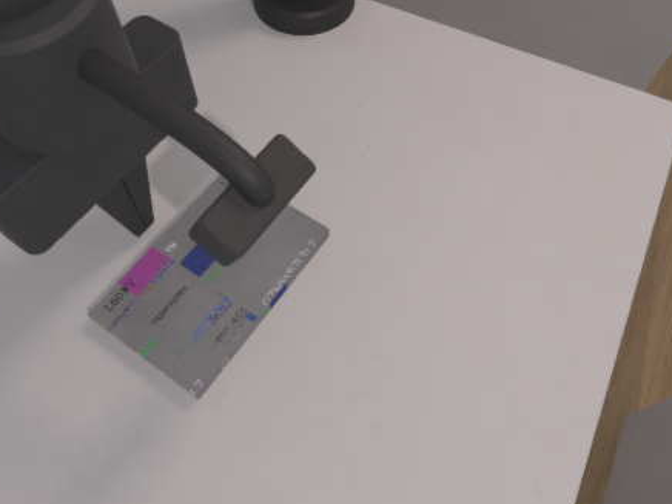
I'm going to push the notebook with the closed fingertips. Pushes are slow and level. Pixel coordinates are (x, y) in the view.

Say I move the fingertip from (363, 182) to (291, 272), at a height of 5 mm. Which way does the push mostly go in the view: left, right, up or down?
down

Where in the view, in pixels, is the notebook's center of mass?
(214, 273)

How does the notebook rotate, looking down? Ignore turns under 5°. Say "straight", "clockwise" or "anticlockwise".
clockwise
